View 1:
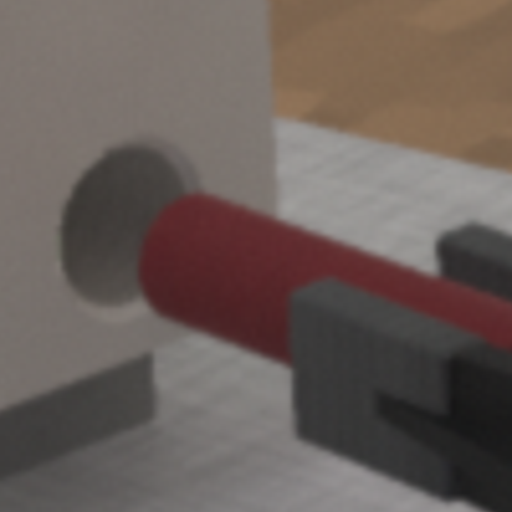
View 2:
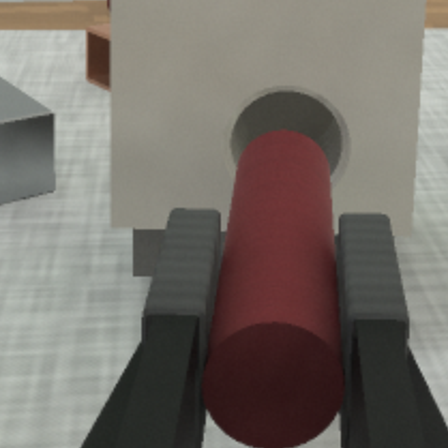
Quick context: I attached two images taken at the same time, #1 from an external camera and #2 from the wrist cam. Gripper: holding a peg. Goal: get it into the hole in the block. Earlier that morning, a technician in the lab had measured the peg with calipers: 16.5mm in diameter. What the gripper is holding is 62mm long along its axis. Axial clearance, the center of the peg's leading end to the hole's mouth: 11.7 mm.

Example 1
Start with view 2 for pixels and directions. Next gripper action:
It's lined up and straight, so push it straight in.
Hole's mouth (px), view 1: x=131, y=229
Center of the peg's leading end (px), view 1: x=189, y=257
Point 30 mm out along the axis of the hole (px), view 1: x=290, y=289
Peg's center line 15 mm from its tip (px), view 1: x=269, y=287
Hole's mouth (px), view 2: x=286, y=147
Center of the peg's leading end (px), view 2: x=283, y=174
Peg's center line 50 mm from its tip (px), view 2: x=276, y=329
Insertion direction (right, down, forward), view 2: [-0.02, -0.20, 0.98]
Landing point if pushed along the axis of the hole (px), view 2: x=284, y=149
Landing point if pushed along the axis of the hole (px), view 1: x=129, y=234
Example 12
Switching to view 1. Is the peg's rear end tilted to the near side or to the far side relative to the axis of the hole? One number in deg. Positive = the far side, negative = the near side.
0
